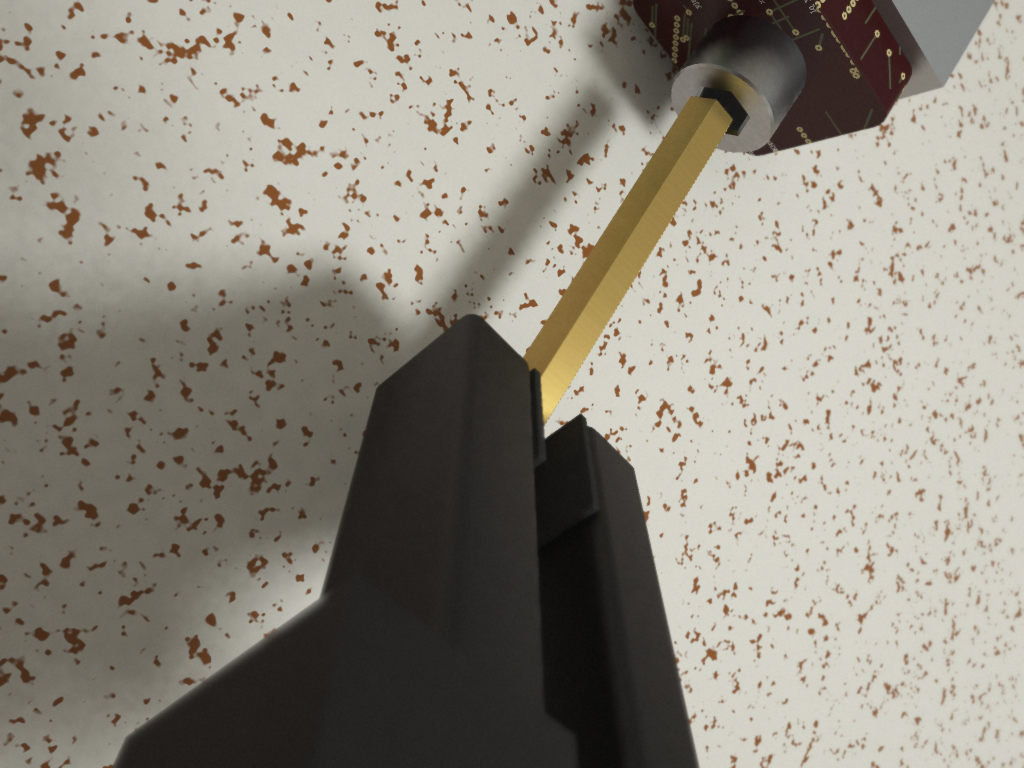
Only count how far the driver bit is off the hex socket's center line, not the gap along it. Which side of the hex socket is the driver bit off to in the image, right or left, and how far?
Left, 1.3 mm
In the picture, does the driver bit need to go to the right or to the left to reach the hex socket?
It needs to go to the right.
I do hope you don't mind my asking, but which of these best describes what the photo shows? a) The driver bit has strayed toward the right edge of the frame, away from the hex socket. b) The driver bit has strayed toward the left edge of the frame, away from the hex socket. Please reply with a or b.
b
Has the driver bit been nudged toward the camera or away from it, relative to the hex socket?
Toward it
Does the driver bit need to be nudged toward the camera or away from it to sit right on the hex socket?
Away from it
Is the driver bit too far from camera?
No
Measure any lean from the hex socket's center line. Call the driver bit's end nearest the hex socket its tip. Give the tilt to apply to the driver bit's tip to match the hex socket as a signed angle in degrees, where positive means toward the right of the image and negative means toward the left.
+2°
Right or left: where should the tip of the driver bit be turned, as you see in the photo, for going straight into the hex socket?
right
